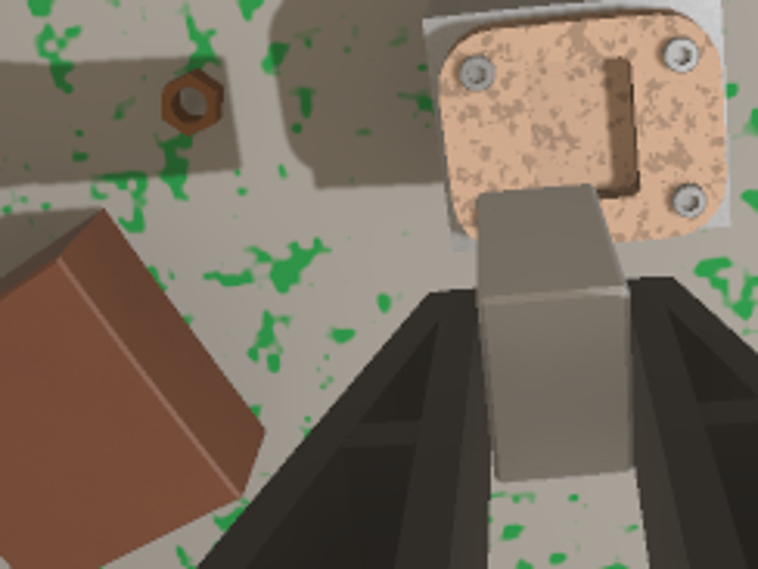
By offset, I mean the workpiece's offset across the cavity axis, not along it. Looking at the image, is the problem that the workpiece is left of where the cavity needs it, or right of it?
It's left of it.
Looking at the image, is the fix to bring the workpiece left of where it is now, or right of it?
The fix is to bring it right.
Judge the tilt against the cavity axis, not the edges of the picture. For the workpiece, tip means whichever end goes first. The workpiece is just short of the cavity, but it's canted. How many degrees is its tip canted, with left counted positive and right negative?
+2°
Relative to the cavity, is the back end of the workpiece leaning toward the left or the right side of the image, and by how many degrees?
Toward the right side, 2 degrees
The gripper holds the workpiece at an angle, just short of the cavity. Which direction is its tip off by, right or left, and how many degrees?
Left, 2 degrees
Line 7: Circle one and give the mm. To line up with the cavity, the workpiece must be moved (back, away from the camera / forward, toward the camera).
Forward, toward the camera, 5 mm
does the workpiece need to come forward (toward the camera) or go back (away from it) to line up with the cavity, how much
forward, 5 mm
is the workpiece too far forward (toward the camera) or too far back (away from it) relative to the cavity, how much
too far back, 5 mm
